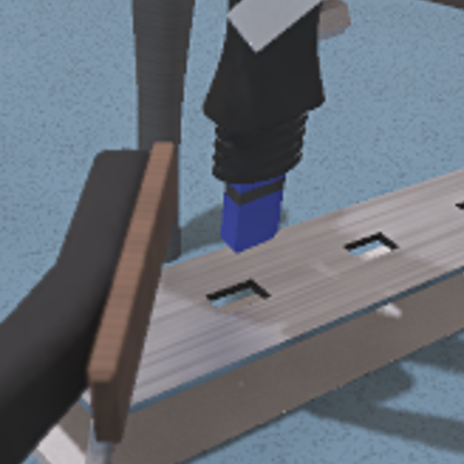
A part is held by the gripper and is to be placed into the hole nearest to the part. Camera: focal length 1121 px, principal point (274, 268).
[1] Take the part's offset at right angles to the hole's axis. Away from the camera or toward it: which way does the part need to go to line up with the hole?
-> toward
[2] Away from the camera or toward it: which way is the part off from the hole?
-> away
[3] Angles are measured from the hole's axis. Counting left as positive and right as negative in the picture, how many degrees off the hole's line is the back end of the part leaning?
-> 5°
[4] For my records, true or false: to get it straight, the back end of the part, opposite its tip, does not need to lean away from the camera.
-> False
